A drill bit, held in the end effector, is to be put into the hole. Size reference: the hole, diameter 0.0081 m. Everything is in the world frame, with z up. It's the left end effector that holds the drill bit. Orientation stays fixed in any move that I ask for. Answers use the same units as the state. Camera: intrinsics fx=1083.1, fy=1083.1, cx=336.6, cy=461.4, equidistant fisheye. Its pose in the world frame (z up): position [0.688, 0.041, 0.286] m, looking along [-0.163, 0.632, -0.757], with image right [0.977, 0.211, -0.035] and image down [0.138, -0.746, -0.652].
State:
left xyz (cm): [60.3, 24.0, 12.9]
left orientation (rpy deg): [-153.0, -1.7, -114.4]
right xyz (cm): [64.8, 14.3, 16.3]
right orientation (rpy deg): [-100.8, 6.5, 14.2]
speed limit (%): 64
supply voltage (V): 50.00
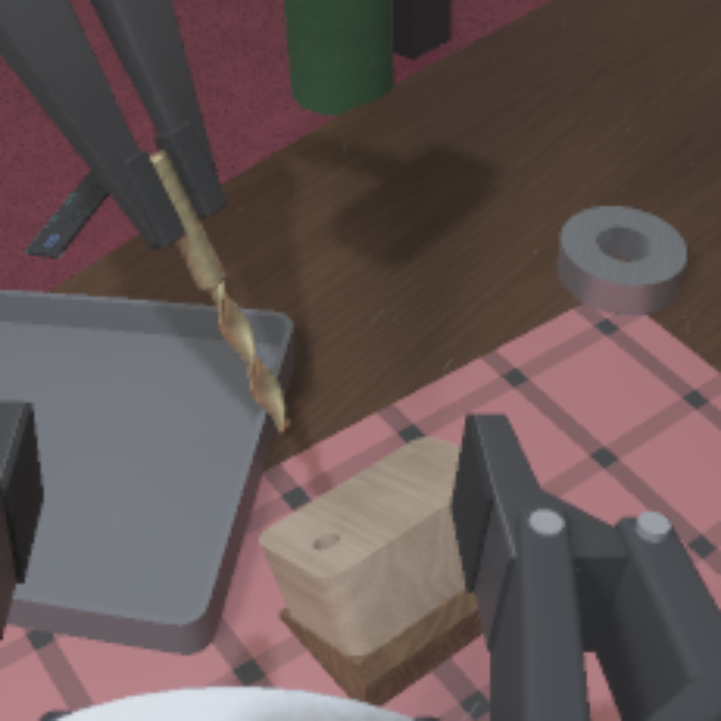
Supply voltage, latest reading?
50.00 V

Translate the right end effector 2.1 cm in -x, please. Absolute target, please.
[62.7, 14.3, 16.3]
